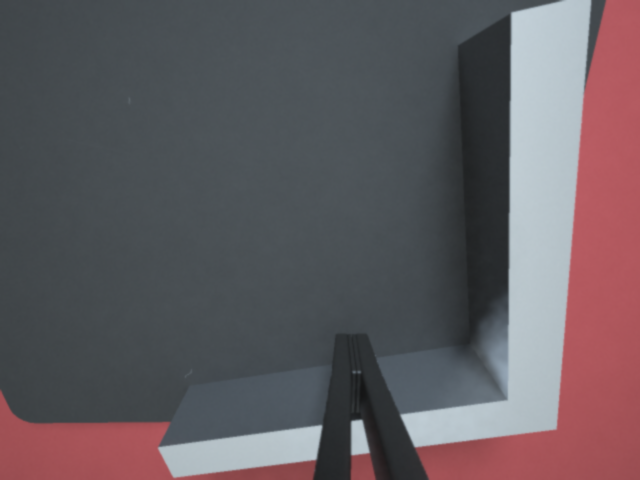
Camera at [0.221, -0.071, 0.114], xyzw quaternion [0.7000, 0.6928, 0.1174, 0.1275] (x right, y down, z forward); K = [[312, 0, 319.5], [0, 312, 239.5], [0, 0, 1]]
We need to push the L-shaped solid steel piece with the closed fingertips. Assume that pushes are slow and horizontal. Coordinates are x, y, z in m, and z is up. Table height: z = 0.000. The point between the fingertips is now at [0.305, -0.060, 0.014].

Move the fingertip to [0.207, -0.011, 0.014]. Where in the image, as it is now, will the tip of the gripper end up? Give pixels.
[531, 71]

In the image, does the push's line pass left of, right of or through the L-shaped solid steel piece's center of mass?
Left of it

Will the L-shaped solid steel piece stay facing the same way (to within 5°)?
No.

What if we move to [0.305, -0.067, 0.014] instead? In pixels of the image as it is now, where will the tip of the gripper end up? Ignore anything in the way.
[335, 352]
